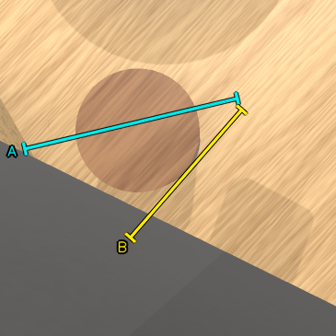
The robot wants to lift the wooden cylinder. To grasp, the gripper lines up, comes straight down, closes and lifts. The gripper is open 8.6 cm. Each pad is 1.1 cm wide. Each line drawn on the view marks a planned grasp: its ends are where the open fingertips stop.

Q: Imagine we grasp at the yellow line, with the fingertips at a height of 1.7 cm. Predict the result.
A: It slips out as the fingers close.
